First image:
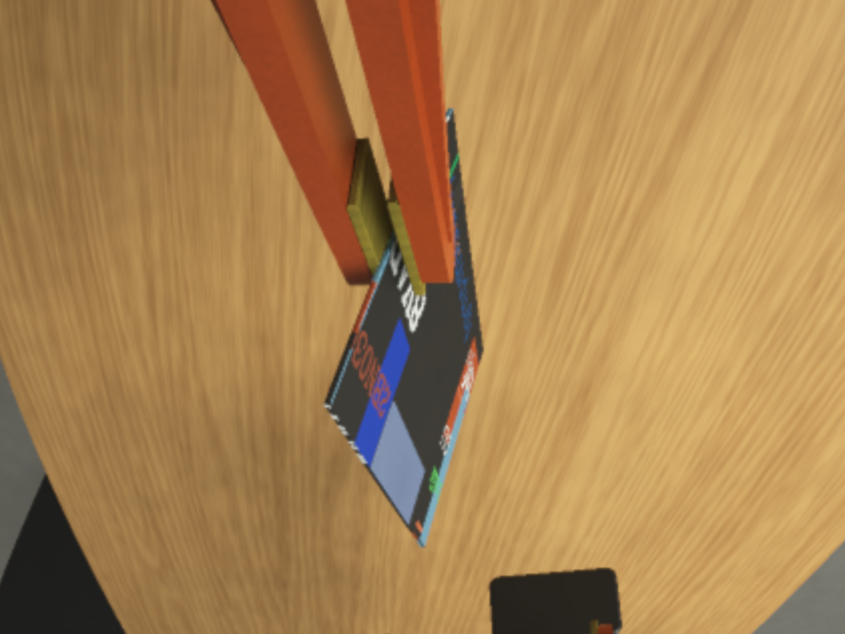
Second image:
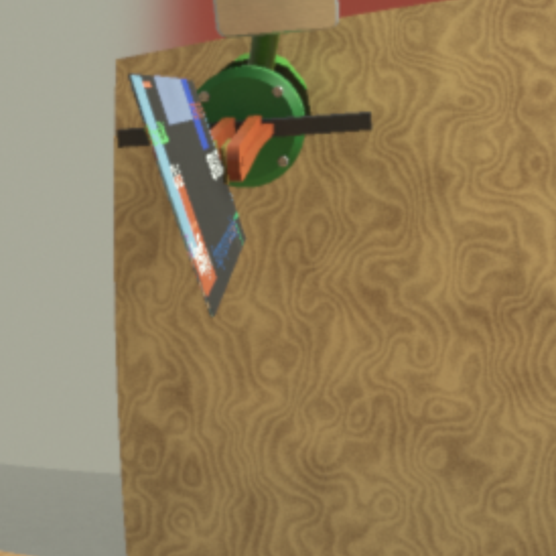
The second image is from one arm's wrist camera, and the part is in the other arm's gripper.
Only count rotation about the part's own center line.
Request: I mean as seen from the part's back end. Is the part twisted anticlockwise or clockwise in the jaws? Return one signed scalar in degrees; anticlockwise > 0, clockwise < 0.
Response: -14
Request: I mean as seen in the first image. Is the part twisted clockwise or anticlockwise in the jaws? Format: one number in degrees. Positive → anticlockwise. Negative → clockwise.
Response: -14
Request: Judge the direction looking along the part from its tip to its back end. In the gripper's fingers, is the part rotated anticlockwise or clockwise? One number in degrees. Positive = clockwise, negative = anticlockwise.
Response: -14
